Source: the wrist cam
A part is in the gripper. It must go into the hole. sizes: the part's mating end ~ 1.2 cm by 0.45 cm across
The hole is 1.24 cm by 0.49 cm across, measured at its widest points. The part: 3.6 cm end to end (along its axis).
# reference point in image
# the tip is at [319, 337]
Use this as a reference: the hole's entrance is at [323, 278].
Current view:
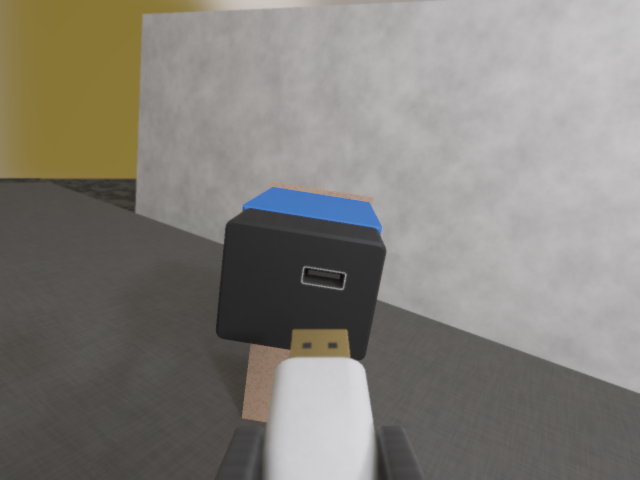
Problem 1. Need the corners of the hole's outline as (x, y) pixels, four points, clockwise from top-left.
[304, 267], [345, 273], [342, 288], [302, 282]
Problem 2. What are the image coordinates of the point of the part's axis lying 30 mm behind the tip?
[320, 461]
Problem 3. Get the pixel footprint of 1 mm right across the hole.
3.3
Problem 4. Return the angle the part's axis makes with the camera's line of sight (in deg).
37°
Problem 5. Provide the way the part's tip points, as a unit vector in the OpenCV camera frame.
[0.00, -0.39, 0.92]
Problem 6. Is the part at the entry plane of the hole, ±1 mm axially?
no
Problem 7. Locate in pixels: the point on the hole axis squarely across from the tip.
[317, 325]
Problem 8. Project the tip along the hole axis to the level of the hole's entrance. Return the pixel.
[325, 286]
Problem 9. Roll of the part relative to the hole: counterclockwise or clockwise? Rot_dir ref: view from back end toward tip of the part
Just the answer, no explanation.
counterclockwise
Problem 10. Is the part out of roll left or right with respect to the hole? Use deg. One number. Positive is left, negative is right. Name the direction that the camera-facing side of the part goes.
+8
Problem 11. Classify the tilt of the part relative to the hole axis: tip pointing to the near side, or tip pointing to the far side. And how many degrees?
near side, 9°
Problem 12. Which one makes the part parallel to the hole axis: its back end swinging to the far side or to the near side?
near side
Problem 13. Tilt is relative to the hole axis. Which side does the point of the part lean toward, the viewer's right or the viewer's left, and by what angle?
The viewer's left, 4°
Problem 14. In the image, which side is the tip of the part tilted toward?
Left
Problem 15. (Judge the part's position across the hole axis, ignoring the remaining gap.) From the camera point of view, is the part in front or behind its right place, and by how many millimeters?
Behind, 2.7 mm
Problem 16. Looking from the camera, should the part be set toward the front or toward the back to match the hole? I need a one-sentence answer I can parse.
It should be set toward the front.
